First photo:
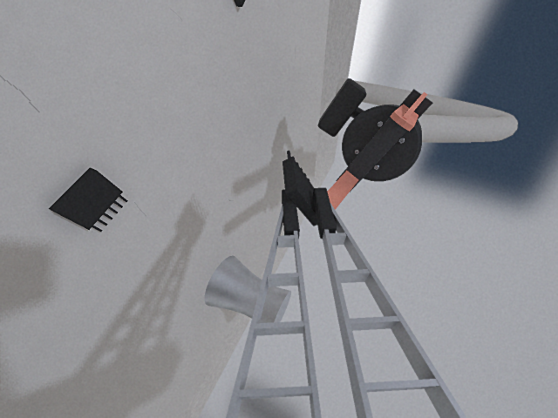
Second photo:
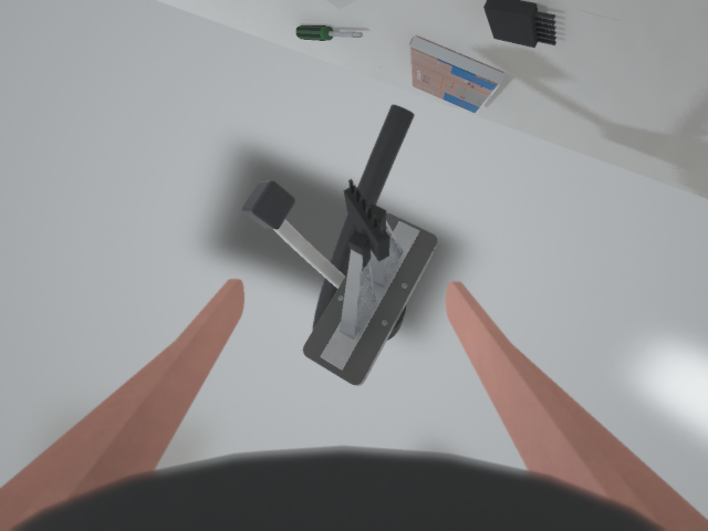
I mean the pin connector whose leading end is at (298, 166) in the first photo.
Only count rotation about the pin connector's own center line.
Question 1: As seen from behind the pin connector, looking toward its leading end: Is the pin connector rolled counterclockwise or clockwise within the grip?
counterclockwise
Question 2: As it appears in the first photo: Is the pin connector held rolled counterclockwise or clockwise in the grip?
counterclockwise
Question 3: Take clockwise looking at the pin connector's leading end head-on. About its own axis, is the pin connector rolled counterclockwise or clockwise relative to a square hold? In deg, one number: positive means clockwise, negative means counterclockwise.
30
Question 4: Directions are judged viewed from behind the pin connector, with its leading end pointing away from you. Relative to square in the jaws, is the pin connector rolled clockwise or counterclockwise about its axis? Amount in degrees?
counterclockwise, 30°
